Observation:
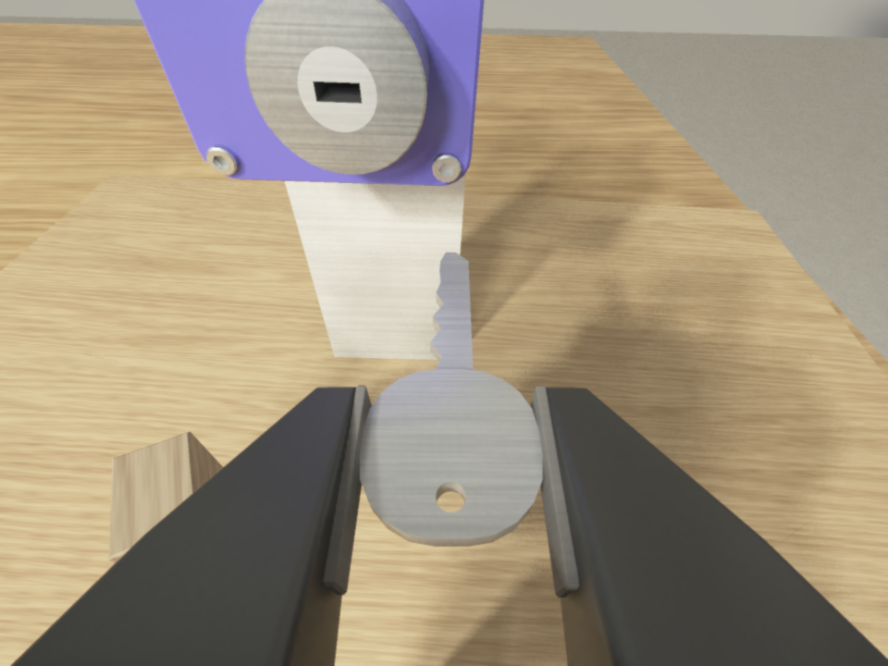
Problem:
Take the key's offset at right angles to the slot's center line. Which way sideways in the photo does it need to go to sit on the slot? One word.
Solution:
left
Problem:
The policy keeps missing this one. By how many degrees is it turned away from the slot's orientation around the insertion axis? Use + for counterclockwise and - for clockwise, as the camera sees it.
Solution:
2°
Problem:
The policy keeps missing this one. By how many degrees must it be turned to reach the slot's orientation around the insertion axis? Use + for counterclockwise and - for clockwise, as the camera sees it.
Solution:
-2°
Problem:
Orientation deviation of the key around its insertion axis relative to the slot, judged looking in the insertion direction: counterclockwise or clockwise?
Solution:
counterclockwise
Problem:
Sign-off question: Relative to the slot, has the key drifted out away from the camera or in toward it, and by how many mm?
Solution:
Out away from the camera, 26 mm
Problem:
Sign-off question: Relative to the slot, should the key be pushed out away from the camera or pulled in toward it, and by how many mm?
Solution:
In toward the camera, 26 mm
